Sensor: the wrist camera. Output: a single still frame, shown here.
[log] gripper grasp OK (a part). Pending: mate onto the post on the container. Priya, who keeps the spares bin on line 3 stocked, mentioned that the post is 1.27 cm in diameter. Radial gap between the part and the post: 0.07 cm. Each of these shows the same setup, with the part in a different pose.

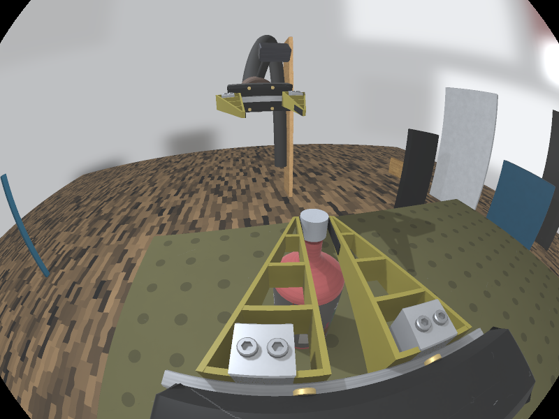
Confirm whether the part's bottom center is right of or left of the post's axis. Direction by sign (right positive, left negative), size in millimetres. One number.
-0.6

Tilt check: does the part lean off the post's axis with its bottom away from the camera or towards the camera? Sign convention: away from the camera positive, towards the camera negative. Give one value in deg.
0

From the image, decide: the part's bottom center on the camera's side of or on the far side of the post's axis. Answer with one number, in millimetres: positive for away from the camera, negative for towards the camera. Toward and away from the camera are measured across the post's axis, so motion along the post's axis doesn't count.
-0.1

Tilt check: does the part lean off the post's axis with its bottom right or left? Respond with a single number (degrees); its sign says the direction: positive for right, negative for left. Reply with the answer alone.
0
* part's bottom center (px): (312, 234)

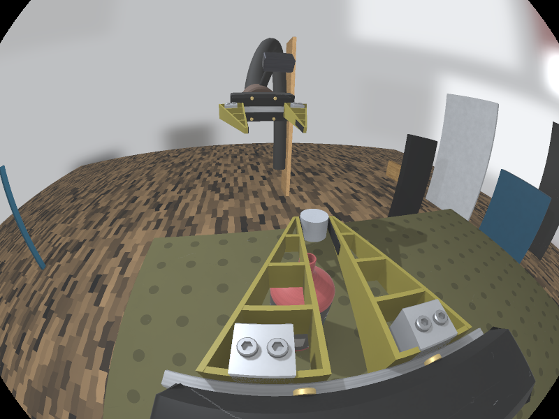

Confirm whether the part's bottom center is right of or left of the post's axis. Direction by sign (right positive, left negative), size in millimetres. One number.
0.8

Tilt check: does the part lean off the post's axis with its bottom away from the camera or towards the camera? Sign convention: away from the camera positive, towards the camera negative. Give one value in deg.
0

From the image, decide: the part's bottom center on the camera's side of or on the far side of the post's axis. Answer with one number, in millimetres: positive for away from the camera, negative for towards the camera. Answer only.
-4.1

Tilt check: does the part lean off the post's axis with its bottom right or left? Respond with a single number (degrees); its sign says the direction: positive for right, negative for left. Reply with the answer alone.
2
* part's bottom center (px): (312, 234)

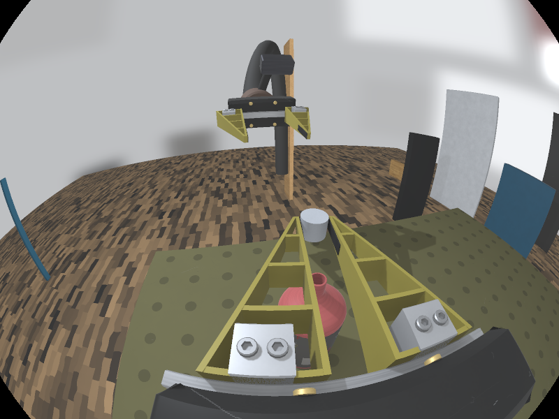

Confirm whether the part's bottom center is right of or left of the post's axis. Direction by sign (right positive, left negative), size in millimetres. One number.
-7.4

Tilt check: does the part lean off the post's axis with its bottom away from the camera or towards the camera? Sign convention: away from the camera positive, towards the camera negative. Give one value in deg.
3

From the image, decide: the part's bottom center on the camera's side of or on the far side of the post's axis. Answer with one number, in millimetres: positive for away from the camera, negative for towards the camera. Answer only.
12.8

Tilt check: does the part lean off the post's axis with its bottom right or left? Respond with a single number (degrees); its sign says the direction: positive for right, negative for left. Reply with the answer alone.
-2
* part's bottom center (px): (312, 234)

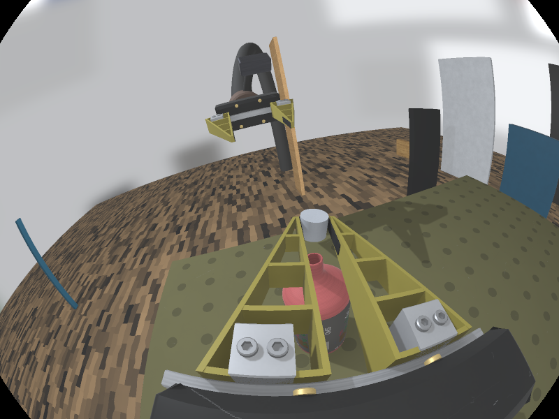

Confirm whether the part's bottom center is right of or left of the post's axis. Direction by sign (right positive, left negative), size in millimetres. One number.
1.4

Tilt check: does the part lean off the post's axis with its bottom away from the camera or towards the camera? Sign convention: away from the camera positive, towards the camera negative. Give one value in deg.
-1

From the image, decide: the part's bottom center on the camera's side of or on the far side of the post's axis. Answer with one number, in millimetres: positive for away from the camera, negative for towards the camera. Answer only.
4.5

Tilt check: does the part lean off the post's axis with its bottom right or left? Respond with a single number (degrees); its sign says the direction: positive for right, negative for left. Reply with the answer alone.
-10
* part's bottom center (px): (312, 234)

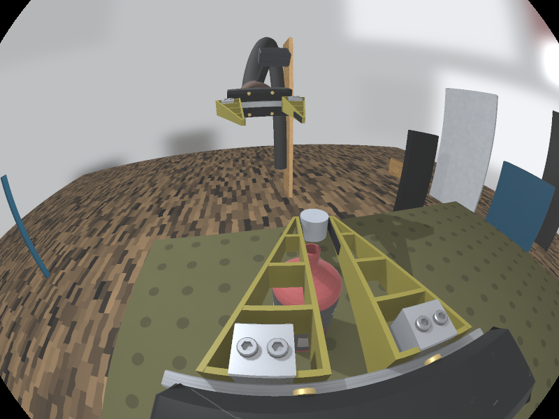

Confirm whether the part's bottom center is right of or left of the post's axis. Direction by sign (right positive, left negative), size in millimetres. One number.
0.0

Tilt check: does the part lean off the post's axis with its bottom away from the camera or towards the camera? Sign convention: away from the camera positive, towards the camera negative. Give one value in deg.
0

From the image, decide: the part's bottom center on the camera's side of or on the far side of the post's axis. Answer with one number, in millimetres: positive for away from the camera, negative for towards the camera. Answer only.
0.0

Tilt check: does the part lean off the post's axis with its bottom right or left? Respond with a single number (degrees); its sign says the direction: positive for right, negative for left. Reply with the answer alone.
0
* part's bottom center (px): (312, 234)

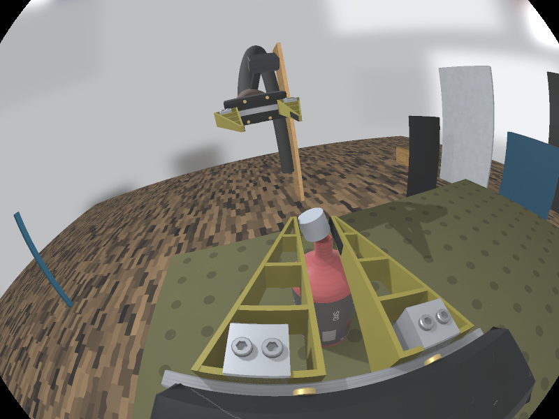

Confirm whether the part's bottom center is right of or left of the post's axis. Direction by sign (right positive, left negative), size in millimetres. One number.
-3.1

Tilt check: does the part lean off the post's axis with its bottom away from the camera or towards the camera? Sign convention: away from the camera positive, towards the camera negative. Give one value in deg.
-1

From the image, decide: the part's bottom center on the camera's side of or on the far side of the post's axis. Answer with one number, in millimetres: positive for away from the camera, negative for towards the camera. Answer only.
-5.7

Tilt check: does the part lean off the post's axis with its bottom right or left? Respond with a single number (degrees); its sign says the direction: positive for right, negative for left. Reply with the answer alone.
18
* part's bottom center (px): (318, 233)

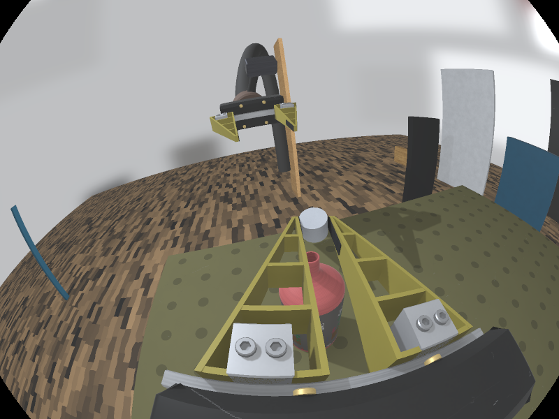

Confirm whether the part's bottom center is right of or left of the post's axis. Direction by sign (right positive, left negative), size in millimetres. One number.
3.6

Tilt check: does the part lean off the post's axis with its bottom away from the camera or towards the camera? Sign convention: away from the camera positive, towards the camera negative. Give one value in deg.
17

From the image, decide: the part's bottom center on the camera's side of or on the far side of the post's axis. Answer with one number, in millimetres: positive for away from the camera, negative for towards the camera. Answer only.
0.6

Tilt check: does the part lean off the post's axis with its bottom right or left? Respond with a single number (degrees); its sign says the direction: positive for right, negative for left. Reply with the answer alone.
3
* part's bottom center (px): (314, 232)

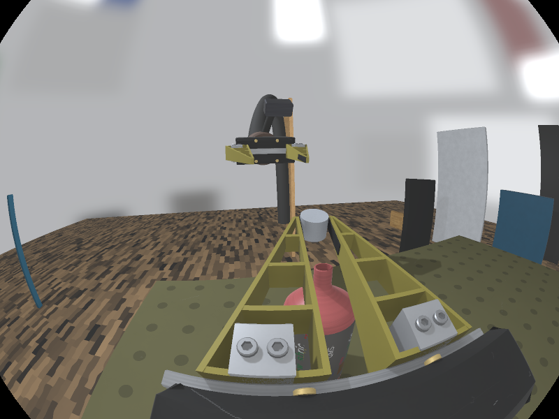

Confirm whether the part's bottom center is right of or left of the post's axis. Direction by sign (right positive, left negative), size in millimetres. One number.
-7.7

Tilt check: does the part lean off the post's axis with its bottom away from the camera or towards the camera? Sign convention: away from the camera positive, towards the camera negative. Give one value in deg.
17

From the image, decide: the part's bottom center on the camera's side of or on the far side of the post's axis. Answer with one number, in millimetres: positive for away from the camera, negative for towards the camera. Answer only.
2.1

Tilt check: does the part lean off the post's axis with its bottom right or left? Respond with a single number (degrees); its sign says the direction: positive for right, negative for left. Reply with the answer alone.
-4
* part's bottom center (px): (312, 234)
